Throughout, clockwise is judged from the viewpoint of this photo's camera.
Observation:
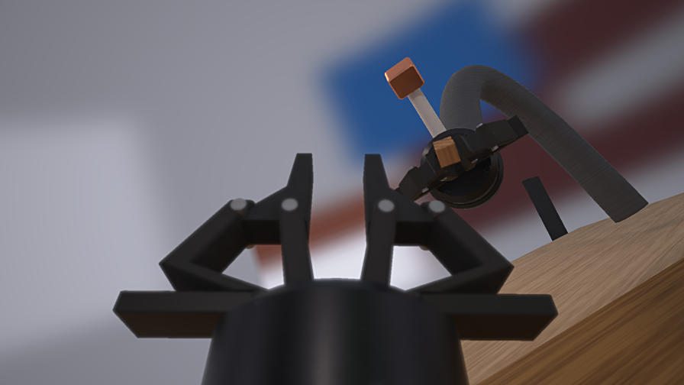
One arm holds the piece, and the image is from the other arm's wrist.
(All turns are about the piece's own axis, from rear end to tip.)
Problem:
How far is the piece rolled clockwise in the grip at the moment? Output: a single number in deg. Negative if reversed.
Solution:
+13

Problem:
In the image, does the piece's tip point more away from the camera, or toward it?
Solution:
Toward
